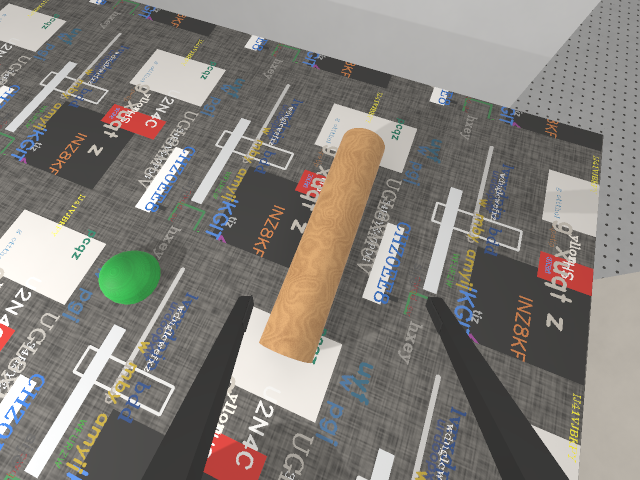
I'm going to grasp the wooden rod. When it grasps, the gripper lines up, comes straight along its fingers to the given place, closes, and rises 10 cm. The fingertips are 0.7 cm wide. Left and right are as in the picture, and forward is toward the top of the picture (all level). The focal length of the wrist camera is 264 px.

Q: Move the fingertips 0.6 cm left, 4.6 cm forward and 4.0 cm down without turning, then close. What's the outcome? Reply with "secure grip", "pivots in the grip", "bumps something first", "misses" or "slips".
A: slips

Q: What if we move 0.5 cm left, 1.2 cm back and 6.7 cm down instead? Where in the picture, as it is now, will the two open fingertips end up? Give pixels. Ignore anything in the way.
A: (266, 324) and (389, 325)

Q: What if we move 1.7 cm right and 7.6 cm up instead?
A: (246, 271) and (592, 273)

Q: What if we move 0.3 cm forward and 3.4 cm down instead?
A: (266, 300) and (407, 301)

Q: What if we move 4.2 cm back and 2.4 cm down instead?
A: (257, 376) and (420, 378)

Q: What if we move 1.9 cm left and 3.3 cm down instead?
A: (236, 304) and (379, 305)

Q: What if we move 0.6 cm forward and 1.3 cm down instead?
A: (259, 291) and (417, 292)

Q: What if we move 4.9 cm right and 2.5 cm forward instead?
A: (341, 254) and (506, 255)

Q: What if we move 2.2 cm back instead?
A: (250, 342) and (432, 344)
